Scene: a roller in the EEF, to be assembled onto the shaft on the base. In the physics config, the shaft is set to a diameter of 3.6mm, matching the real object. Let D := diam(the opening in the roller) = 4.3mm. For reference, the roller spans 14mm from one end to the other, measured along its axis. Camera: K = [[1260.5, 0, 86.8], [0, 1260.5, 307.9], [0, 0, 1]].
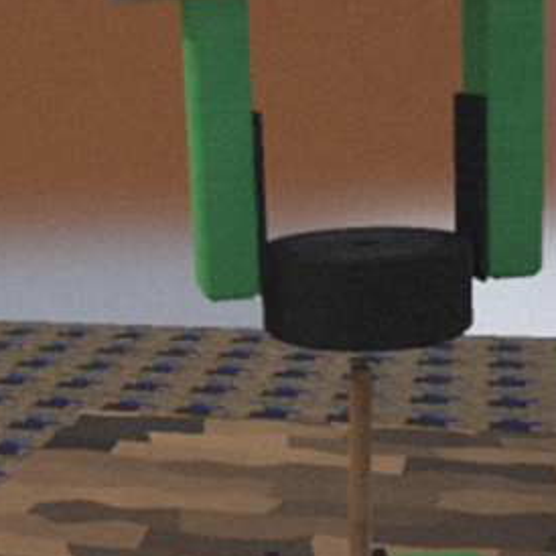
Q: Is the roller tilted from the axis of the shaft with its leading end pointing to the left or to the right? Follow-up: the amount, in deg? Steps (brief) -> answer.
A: Leading end at (366, 327)
10 mm back along its center line: (364, 265)
If it were straight, that would be at (367, 265)
The difference has a component of 2.2 px to the left
At about 6.56 px/mm, that's 2.2 / 6.56 = 0.3 mm
Its back end leans asin(0.3 / 10) = 2° that way, so its leading end points to the right
Answer: right, 2°
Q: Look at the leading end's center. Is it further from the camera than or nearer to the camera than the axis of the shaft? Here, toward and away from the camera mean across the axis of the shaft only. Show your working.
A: Leading end at (366, 327), shaft at (360, 364)
Gap along the axis ≈ 6.5 mm
Pushed straight on, it lands at (366, 367)
Its miss has a component of 3.5 px nearer to the camera
Scale that way ≈ 1.61 px/mm
Offset = 3.5 / 1.61 = 2.2 mm
Answer: nearer
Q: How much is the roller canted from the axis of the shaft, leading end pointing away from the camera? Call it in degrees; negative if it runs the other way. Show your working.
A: Leading end at (366, 327)
10 mm back along its center line: (364, 265)
If it were straight, that would be at (367, 265)
The difference has a component of 0.1 px nearer to the camera
At about 1.16 px/mm, that's 0.1 / 1.16 = 0.1 mm
Its back end leans asin(0.1 / 10) = 1° that way, so its leading end points further from the camera
Answer: 1
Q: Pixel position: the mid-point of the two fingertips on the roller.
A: (365, 283)
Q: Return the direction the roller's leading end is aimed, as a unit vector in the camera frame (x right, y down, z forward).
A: [0.07, 0.97, 0.21]
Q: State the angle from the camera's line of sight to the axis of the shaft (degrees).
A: 75°
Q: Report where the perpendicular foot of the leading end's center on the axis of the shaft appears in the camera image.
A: (361, 324)
